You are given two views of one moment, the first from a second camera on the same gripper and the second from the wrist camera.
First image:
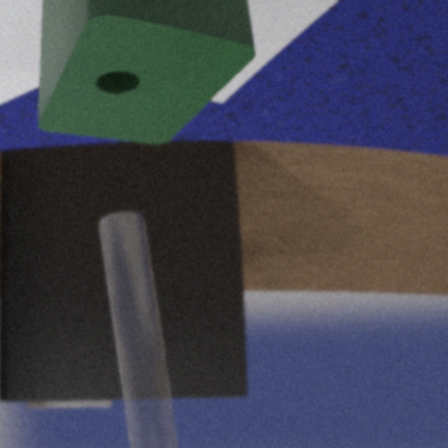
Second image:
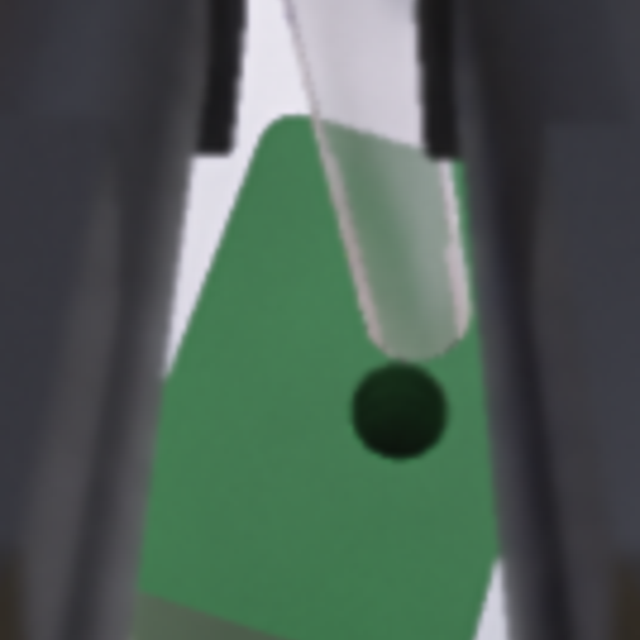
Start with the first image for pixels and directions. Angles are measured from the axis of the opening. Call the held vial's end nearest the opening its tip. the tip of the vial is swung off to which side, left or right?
left

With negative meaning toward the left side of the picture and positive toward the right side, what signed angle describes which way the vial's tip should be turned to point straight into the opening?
+7°

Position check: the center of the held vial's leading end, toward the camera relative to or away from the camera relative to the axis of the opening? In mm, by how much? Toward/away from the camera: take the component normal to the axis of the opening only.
toward, 4 mm
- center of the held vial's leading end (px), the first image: x=121, y=218
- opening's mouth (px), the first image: x=118, y=83
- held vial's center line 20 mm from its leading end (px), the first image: x=134, y=310
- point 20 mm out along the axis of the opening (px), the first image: x=120, y=157
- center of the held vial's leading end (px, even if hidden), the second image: x=417, y=313
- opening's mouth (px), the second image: x=398, y=411
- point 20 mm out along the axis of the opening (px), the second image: x=406, y=339
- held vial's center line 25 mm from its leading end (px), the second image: x=393, y=195
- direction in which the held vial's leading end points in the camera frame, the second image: [0.08, 0.55, 0.83]
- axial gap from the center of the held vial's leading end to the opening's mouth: 36 mm
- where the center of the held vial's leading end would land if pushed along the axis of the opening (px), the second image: x=401, y=447
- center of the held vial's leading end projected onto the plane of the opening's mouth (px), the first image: x=117, y=74
